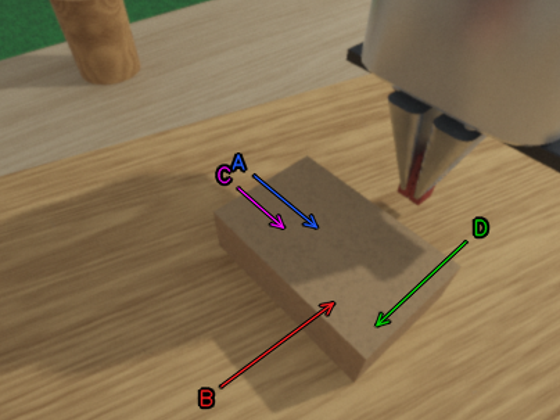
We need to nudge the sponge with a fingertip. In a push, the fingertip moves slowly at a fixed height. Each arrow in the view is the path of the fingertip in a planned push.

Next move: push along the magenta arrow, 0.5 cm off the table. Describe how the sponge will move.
It slides along with almost no turn.
